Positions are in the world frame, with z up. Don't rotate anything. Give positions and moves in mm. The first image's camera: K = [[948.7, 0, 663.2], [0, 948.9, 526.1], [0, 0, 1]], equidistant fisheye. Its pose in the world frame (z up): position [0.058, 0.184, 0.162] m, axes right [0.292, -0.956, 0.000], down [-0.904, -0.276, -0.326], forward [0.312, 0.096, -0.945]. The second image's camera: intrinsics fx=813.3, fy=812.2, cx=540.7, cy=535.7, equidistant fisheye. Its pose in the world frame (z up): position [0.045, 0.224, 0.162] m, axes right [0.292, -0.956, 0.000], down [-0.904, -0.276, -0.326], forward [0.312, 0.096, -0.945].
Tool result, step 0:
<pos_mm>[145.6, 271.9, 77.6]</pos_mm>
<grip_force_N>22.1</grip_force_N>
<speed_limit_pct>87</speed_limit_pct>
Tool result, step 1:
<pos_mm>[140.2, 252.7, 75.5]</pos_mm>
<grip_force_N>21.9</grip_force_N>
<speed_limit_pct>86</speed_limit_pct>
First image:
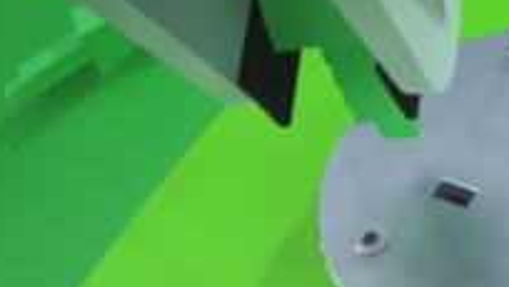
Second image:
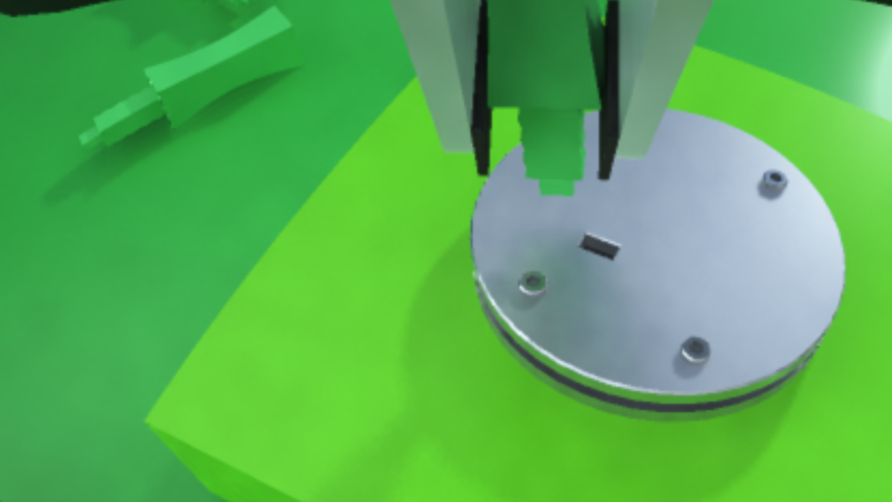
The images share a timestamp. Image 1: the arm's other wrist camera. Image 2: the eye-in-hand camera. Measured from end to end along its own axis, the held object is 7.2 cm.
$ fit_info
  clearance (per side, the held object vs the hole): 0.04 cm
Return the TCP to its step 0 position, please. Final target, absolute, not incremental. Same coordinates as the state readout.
[145.6, 271.9, 77.6]

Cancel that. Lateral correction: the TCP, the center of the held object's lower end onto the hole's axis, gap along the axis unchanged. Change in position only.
[-4.0, -9.0, 0.0]

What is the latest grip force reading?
21.9 N

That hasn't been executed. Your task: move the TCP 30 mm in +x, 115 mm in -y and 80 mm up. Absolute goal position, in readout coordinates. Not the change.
[170.2, 137.7, 155.5]
